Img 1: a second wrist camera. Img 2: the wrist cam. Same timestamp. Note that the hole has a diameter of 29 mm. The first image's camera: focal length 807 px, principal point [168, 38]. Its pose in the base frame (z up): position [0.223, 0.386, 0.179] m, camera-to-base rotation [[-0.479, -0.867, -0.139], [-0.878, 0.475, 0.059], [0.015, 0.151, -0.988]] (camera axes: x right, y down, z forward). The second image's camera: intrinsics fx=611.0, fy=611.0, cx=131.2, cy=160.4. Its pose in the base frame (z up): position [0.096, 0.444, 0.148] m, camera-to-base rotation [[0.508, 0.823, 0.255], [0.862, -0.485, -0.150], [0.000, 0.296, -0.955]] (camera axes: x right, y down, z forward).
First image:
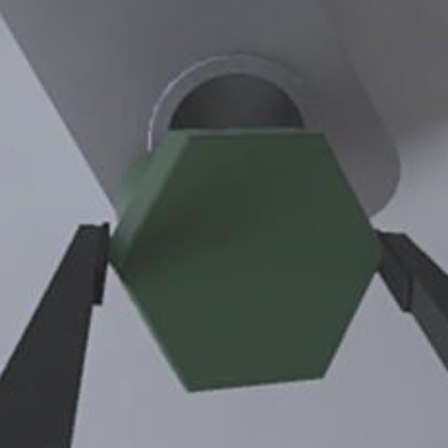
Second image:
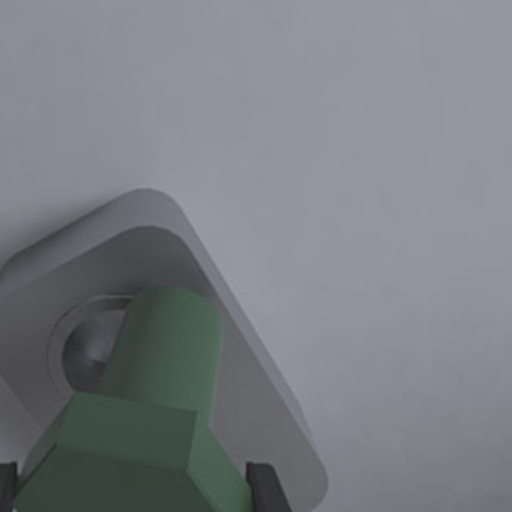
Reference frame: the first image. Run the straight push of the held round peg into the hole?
No. Tilt the held round peg's back end 15.2 degrees left and 7.6 degrees away from the camera, pivoting on its tip. Shift the held round peg 15.4 mm right and 9.2 mm towards the camera. Then guide it straight in.
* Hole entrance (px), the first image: [236, 141]
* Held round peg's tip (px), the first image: [172, 203]
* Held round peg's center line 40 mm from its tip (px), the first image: [236, 246]
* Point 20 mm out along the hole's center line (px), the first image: [247, 171]
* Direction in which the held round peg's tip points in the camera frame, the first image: [-0.25, 0.03, 0.97]
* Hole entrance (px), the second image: [119, 361]
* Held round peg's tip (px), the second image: [173, 325]
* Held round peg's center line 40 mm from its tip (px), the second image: [136, 478]
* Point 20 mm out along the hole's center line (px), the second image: [117, 417]
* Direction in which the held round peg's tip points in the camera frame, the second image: [0.23, -0.46, 0.86]
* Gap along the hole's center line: 3.6 mm
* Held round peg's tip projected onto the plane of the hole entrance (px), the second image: [172, 317]
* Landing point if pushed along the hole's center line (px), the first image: [171, 196]
